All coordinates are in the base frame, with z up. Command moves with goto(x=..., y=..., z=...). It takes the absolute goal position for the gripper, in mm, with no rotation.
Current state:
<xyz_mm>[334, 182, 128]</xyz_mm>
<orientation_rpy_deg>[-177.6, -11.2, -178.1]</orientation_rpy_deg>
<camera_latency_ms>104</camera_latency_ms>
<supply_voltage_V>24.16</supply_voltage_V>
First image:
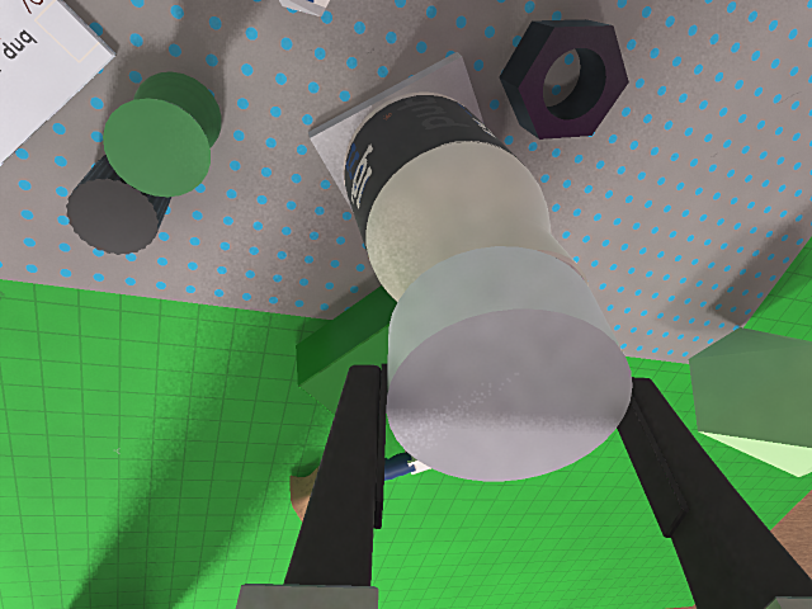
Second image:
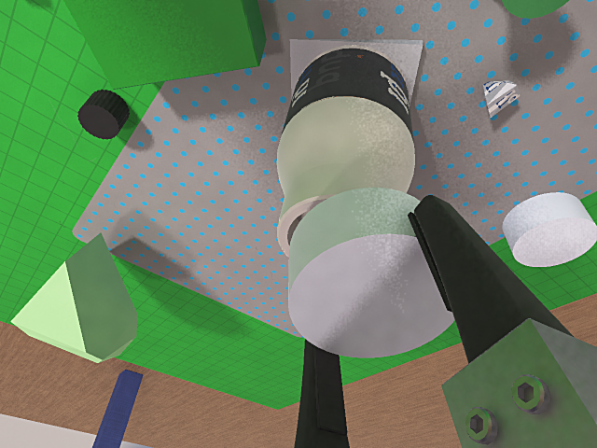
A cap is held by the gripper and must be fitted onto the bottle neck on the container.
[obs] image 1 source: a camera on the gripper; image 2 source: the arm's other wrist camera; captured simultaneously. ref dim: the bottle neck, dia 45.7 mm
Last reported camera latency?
104 ms
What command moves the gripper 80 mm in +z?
goto(x=334, y=182, z=208)
